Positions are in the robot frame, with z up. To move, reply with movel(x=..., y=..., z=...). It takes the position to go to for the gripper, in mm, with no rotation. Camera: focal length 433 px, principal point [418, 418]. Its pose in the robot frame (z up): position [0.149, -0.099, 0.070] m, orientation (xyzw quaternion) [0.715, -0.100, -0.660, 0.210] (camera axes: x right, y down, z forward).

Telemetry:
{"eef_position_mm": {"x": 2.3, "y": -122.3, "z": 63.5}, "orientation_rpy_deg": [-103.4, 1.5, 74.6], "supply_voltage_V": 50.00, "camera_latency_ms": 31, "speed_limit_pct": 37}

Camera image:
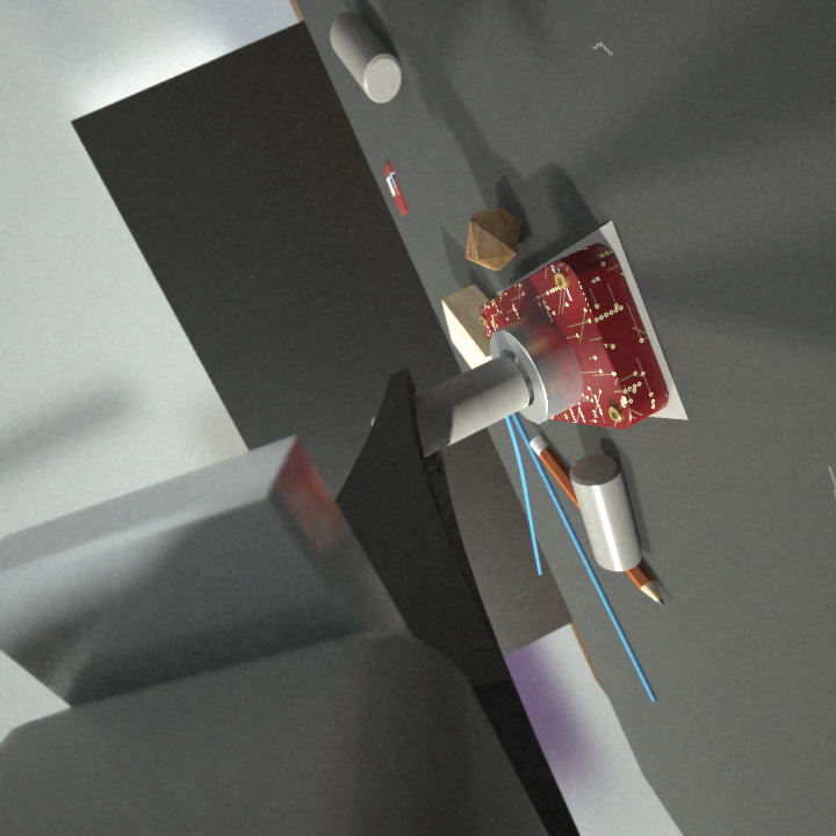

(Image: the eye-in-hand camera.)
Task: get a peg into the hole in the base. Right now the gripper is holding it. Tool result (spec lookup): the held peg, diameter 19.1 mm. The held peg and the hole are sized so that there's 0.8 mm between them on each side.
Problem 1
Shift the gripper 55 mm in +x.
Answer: movel(x=57.3, y=-122.3, z=63.5)
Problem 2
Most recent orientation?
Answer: [-103.4, 1.5, 74.6]
